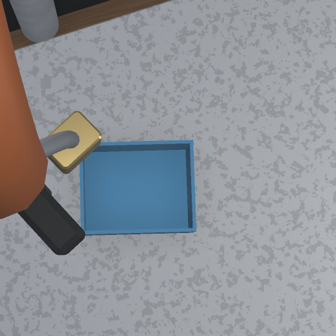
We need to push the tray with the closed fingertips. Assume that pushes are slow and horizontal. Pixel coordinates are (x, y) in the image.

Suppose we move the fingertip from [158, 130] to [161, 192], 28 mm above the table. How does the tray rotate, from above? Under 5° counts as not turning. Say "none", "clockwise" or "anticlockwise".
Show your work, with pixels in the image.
In the image, it goes mostly down.
The center of mass is at [136, 189].
The push's line passes right of the center of mass.
Pushing down, right of the center of mass, turns it clockwise.
Answer: clockwise
